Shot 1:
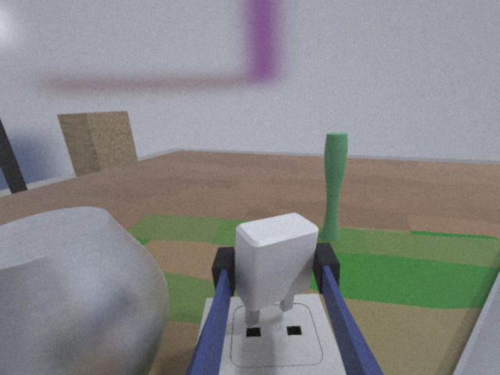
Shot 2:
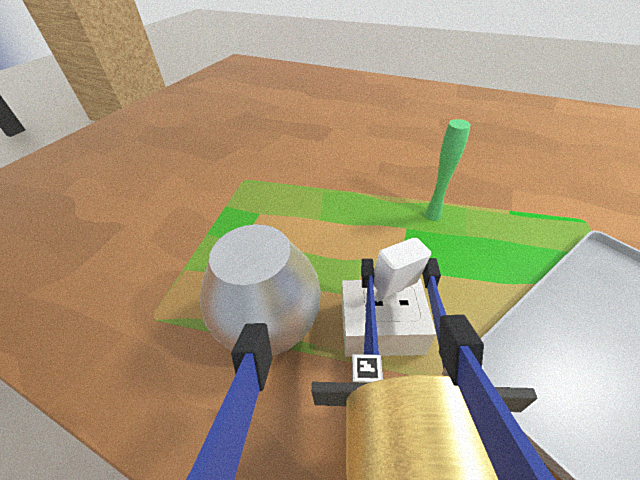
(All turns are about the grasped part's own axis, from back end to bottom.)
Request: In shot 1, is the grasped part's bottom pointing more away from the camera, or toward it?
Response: away

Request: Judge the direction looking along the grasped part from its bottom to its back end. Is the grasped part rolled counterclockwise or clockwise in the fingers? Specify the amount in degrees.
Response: 31° clockwise

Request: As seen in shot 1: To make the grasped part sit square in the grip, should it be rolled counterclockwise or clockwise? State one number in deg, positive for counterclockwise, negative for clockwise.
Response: -31

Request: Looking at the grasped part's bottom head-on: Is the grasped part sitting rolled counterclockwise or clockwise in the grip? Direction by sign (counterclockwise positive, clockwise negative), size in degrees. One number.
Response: -31
